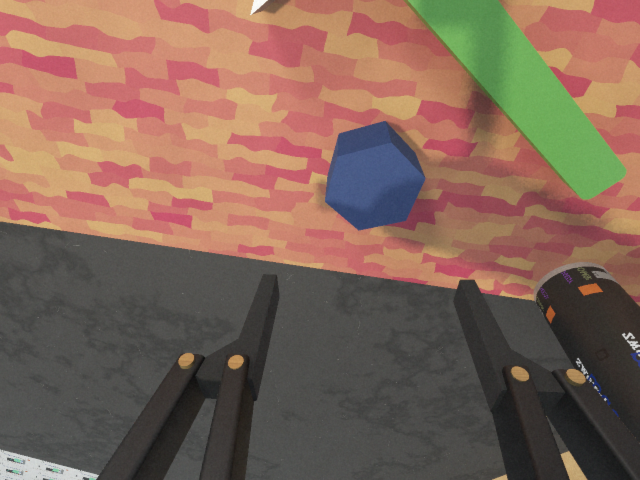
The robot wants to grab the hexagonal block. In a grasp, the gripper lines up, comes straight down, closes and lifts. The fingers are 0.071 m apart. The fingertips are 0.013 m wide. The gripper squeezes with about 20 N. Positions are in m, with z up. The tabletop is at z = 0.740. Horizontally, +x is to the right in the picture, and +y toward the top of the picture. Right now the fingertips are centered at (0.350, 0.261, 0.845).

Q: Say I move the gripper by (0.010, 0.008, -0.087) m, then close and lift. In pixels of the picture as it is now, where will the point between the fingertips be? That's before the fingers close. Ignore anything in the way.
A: (378, 174)

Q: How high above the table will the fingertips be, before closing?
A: 0.018 m

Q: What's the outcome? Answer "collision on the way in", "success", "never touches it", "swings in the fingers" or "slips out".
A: success

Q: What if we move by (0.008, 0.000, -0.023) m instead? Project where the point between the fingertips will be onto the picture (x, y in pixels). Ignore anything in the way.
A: (381, 253)

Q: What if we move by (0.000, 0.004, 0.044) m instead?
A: (373, 383)

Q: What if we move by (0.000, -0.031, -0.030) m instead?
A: (358, 290)

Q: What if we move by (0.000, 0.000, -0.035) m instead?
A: (362, 237)

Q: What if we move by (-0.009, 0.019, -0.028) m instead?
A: (345, 210)

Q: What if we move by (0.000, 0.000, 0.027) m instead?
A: (369, 345)

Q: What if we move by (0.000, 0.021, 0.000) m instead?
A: (370, 246)
